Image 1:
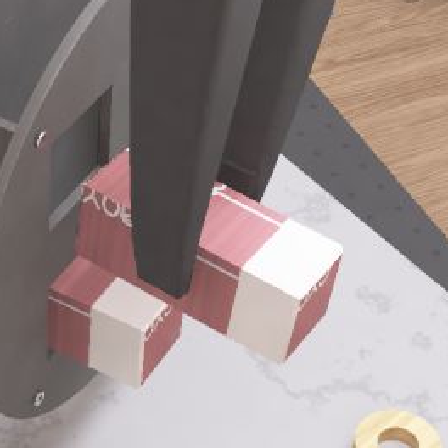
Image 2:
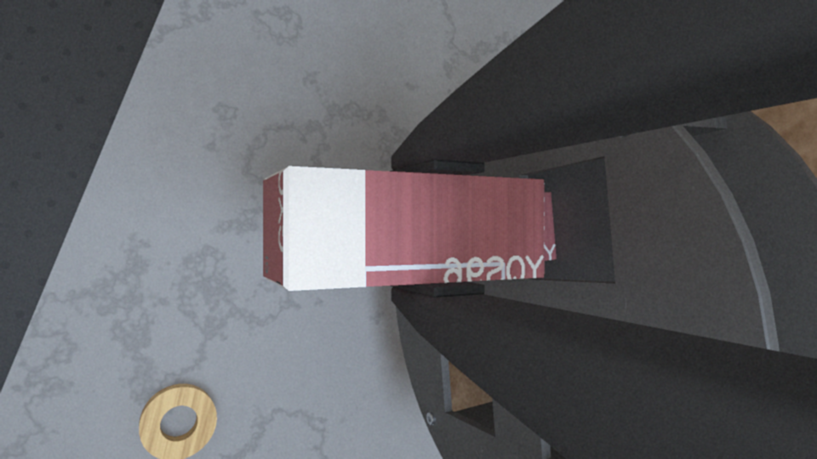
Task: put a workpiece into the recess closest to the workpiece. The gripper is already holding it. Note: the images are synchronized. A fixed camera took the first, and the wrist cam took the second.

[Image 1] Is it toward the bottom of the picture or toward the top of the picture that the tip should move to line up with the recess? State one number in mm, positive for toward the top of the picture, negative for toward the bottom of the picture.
7.1
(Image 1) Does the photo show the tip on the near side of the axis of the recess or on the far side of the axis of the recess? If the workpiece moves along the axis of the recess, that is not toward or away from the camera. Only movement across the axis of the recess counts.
Far side
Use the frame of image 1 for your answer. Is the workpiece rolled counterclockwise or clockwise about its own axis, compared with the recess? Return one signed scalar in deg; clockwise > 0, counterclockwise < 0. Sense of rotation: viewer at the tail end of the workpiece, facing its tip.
3.1
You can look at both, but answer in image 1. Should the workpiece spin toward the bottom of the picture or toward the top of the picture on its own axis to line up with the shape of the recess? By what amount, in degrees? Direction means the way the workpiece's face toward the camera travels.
3.1° down
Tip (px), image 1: (103, 195)
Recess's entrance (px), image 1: (80, 158)
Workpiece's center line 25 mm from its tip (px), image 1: (177, 235)
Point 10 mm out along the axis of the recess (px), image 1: (111, 171)
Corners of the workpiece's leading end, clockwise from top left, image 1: (83, 184), (131, 142), (122, 205), (75, 248)
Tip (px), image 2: (515, 228)
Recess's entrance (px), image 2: (562, 223)
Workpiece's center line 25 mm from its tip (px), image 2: (439, 228)
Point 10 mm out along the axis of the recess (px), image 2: (534, 225)
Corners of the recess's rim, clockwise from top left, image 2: (519, 175), (604, 156), (615, 283), (527, 279)
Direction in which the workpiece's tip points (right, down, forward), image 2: [0.90, 0.00, 0.43]
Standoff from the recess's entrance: 7.7 mm
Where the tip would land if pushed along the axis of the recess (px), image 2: (536, 226)
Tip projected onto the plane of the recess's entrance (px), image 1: (80, 185)
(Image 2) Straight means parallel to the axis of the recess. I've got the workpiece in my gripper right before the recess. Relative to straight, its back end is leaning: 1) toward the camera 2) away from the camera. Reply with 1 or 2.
2
